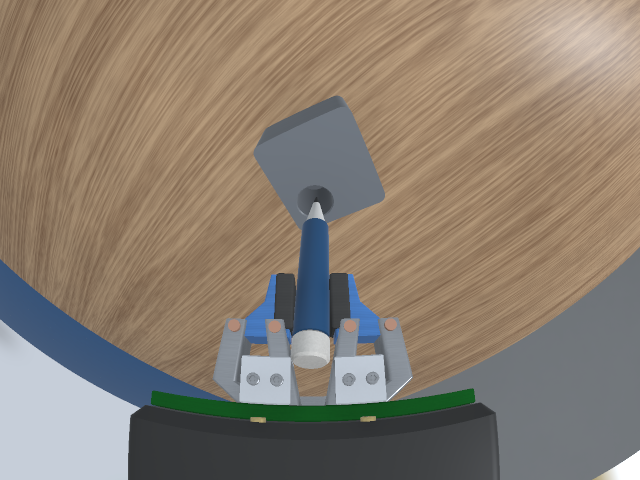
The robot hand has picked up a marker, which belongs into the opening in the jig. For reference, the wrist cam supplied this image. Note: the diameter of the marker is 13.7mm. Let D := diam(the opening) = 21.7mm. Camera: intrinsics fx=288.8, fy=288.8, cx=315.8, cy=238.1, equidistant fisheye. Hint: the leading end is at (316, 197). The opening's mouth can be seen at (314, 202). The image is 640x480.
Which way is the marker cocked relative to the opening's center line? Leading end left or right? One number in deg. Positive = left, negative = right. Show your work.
Leading end at (316, 197)
50 mm back along its center line: (314, 258)
If it were straight, that would be at (318, 252)
The difference has a component of 4.3 px left
At about 2.2 px/mm, that's 4.3 / 2.2 = 2.0 mm
Its back end leans asin(2.0 / 50) = 2° that way, so its leading end points right
Answer: -2
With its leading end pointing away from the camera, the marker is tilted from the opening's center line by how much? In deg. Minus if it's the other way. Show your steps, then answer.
Leading end at (316, 197)
50 mm back along its center line: (314, 258)
If it were straight, that would be at (318, 252)
The difference has a component of 5.7 px away from the camera
At about 1.67 px/mm, that's 5.7 / 1.67 = 3.4 mm
Its back end leans asin(3.4 / 50) = 4° that way, so its leading end points towards the camera
Answer: -4
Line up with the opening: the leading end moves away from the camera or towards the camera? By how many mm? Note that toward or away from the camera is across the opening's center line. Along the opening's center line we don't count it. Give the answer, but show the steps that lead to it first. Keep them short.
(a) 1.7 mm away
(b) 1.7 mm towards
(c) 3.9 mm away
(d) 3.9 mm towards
Leading end at (316, 197), opening at (314, 202)
Gap along the axis ≈ 1.7 mm
Pushed straight in, it lands at (316, 196)
Its miss has a component of 5.6 px towards the camera
Scale that way ≈ 1.44 px/mm
Offset = 5.6 / 1.44 = 3.9 mm
Answer: c
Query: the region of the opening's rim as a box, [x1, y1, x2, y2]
[297, 186, 332, 217]
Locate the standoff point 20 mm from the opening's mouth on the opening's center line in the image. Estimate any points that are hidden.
(315, 220)
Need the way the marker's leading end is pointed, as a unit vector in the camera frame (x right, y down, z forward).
[0.02, -0.66, 0.75]
